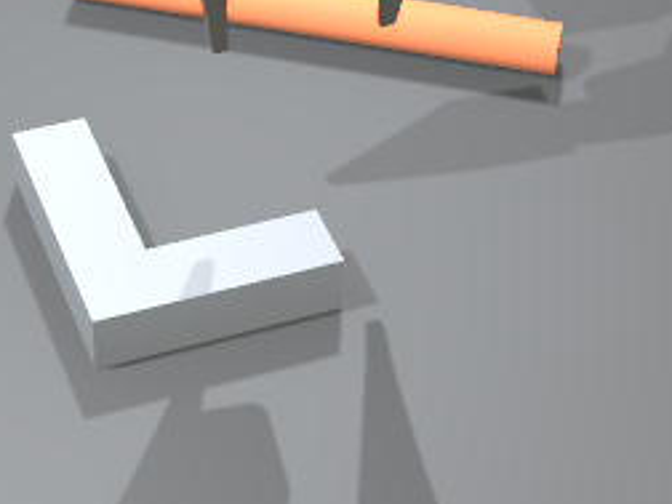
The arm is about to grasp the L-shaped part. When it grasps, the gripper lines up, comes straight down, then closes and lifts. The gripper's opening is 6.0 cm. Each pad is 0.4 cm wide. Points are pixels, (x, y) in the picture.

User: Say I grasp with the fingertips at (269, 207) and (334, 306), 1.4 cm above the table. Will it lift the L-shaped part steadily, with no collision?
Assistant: Yes
